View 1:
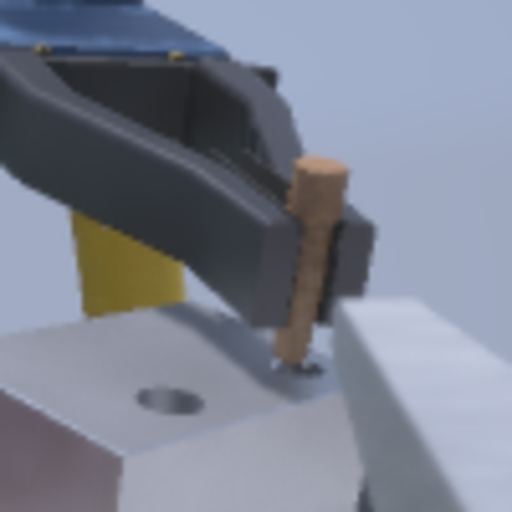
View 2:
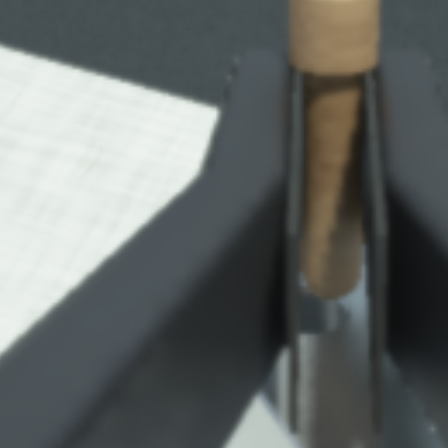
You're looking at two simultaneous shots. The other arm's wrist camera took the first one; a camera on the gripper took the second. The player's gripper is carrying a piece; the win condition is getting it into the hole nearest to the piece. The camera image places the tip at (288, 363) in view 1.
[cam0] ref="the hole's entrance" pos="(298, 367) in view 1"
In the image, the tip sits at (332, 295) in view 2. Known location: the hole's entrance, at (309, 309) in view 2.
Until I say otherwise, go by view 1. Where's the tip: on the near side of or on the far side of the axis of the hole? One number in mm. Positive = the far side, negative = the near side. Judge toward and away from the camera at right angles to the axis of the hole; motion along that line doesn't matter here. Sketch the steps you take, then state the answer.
View 1: tip at (288, 363), hole at (298, 367)
View 2: tip at (332, 295), hole at (309, 309)
Let g be the gap along the axis, d the offset away from view 1's camera, and s the offset to the right in view 1
s ≈ -1.8 mm
In view 1 it looks 0.5 mm out along the axis: 0.94 g + 0.33 d = 0.5
In view 2 it looks 1.3 mm out along the axis: 0.83 g - 0.48 d + 0.29 s = 1.3
Solving: g = 1.2 mm, d = -1.8 mm
Answer: -1.8
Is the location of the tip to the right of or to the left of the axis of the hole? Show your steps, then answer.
Tip at (288, 363), hole at (298, 367)
Gap along the axis ≈ 1.1 mm
Pushed straight in, it lands at (287, 369)
Its miss has a component of 10.7 px left
Scale that way ≈ 5.93 px/mm
Offset = 10.7 / 5.93 = 1.8 mm
Answer: Left
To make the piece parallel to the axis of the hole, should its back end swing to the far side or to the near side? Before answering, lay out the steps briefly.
If it were straight, the piece would be seen about 71° from end-on
It's seen about 66° from end-on
Its back end leans 71 - 66 = 5° to the near side, so its tip points to the far side
Answer: Far side
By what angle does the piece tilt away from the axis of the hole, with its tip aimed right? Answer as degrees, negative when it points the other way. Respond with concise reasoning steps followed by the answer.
Tip at (288, 363)
30 mm back along its center line: (318, 192)
If it were straight, that would be at (317, 188)
The difference has a component of 1.6 px right
At about 6.25 px/mm, that's 1.6 / 6.25 = 0.3 mm
Its back end leans asin(0.3 / 30) = 1° that way, so its tip points left
Answer: -1
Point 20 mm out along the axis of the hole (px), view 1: (317, 253)
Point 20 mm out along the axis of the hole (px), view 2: (302, 140)
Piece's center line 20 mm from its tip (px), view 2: (333, 119)
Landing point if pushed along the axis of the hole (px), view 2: (332, 304)
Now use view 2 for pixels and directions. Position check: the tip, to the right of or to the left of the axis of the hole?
Right
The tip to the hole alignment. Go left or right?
Left
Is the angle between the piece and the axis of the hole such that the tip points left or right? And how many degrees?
2° left
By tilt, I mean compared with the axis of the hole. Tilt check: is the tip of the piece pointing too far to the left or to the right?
left
